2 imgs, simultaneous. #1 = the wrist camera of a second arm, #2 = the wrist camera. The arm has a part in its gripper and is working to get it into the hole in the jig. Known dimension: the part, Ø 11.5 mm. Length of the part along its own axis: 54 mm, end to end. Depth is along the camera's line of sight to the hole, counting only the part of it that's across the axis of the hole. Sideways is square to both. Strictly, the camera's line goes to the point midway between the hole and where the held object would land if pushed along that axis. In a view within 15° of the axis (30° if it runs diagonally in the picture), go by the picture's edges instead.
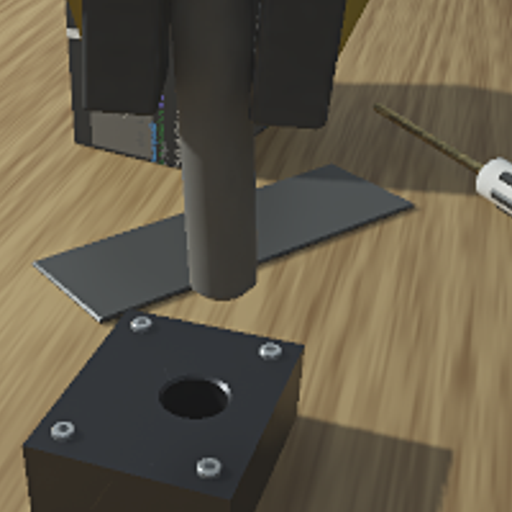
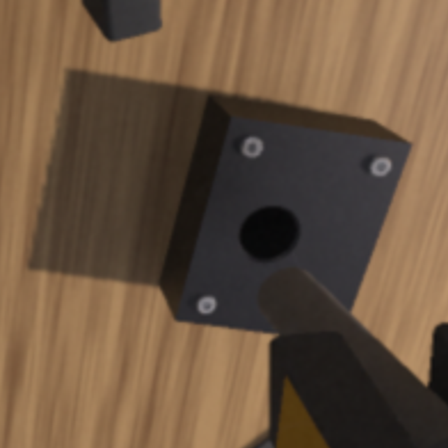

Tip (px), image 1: (224, 288)
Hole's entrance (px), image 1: (194, 396)
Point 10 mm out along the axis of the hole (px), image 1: (195, 351)
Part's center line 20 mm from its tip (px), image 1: (218, 177)
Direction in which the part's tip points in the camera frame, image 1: [0.10, 0.78, 0.62]
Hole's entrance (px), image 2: (268, 234)
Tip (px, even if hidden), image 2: (283, 291)
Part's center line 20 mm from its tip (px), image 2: (333, 344)
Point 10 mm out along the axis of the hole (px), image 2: (285, 254)
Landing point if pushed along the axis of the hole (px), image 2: (247, 243)
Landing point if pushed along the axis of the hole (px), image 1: (219, 392)

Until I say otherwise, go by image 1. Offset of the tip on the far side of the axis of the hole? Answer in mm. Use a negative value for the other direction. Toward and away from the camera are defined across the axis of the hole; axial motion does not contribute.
+1.2

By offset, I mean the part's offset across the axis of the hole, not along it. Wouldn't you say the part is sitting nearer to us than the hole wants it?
No

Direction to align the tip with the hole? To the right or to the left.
Left
